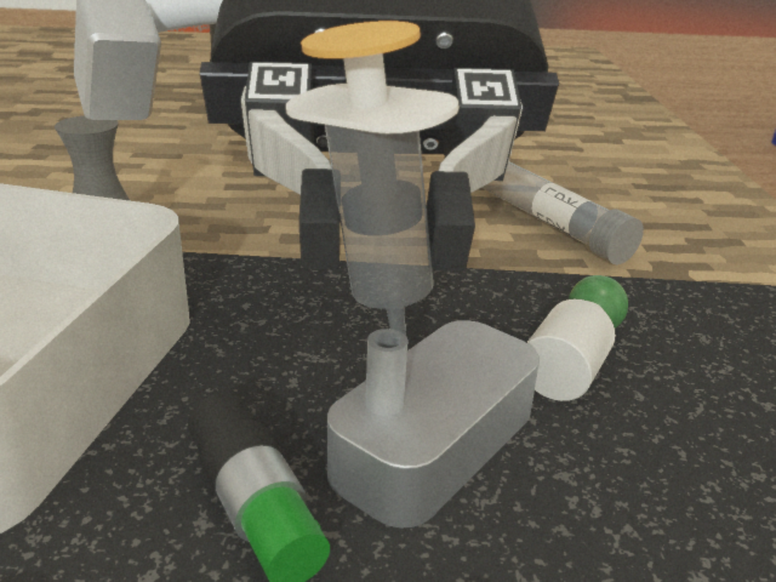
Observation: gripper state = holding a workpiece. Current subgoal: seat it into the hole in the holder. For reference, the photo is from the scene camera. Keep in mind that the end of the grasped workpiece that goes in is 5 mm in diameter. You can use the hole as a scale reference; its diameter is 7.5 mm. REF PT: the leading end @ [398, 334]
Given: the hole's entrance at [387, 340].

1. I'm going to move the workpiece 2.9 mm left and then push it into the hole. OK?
No. Tilt the workpiece's rear end 9° right, pivoting on its leading end. Then make that move, and push it straight in.
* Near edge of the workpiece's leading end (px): [398, 338]
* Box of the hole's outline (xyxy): [373, 332, 401, 347]
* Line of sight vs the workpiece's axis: 55°
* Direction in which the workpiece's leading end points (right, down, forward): [0.11, 0.86, 0.51]
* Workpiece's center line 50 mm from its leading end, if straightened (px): [408, 159]
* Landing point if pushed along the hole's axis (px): [398, 340]
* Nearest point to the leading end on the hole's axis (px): [388, 334]
